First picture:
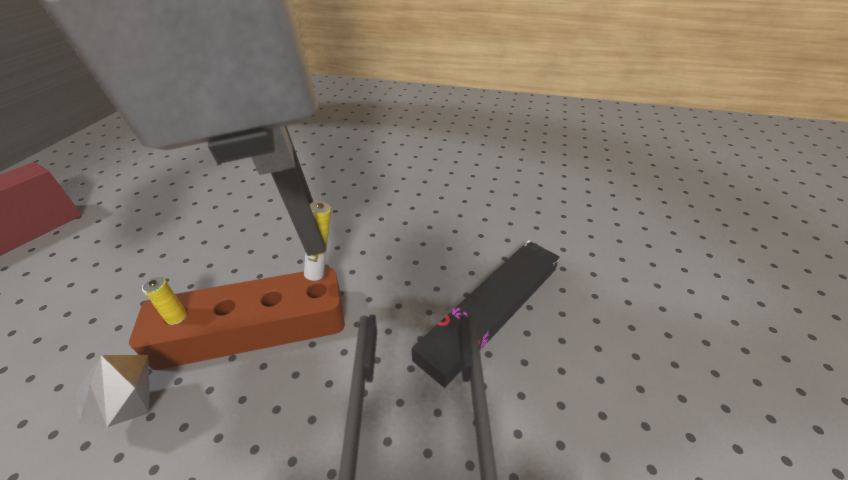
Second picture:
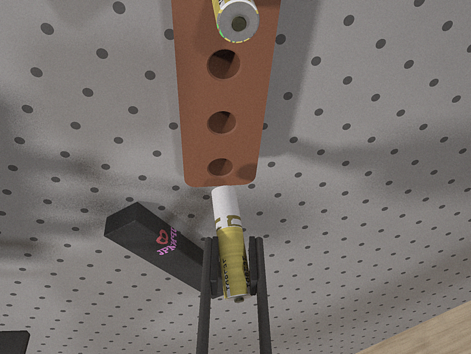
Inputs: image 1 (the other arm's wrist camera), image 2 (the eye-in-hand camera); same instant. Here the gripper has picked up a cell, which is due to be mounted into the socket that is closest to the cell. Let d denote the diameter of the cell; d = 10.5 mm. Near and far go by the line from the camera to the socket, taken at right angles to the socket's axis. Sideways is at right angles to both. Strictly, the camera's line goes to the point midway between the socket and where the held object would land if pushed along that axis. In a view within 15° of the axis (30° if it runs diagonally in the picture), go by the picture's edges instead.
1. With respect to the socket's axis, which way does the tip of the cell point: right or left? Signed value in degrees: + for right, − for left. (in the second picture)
-1

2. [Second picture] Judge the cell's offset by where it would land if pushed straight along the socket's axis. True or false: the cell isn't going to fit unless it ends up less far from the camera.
True

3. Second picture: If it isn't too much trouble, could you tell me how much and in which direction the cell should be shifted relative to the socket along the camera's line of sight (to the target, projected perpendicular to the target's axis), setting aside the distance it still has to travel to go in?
0.9 mm toward the camera

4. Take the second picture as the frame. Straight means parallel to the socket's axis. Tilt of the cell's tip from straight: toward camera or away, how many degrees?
Toward, 15°

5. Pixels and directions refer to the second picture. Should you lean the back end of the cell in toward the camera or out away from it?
toward
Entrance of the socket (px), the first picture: [316, 289]
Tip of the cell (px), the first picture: [313, 274]
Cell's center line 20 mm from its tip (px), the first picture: [316, 245]
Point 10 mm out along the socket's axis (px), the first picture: [313, 277]
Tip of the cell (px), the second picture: [223, 190]
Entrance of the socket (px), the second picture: [220, 168]
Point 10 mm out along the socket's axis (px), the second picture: [222, 184]
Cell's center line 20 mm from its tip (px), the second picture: [229, 235]
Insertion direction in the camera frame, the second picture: [-0.12, -0.72, 0.68]
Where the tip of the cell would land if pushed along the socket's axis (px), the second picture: [220, 169]
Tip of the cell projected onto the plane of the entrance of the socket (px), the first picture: [318, 289]

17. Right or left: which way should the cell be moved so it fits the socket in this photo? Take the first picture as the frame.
left

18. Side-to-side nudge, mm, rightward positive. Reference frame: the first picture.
-0.9 mm
